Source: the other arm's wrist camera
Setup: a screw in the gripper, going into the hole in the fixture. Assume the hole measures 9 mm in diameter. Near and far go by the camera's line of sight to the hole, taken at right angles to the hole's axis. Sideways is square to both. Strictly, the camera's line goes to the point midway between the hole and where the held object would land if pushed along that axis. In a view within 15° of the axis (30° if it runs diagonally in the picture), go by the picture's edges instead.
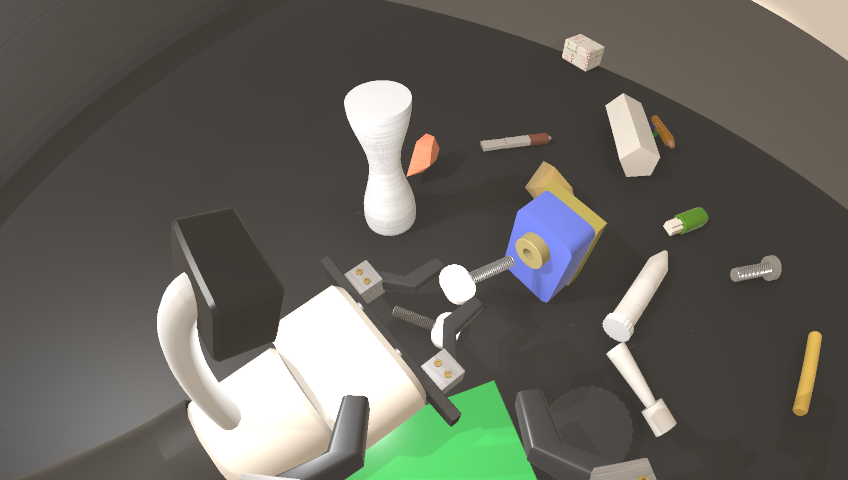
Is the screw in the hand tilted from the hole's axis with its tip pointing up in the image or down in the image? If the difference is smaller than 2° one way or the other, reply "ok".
Down

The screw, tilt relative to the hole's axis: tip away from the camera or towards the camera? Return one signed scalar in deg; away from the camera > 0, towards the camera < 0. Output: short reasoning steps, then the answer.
If it were straight, the screw would be seen about 61° from end-on
It's seen about 66° from end-on
Its tail end leans 66 - 61 = 5° away from the camera, so its tip points towards the camera
Answer: -5

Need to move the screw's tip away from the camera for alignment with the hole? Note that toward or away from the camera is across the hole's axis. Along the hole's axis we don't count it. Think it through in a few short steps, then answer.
Tip at (511, 260), hole at (528, 254)
Gap along the axis ≈ 10.7 mm
Pushed straight in, it lands at (522, 251)
Its miss has a component of 2.4 px away from the camera
Scale that way ≈ 0.81 px/mm
Offset = 2.4 / 0.81 = 3.0 mm
Answer: No

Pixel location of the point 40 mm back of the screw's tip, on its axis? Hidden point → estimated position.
(455, 285)

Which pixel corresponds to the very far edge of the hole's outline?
(525, 256)

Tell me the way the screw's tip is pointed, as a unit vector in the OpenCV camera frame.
[0.91, -0.36, 0.22]

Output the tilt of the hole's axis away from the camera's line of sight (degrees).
59°

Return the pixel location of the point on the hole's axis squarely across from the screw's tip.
(516, 263)

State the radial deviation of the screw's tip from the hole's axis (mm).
4.7 mm
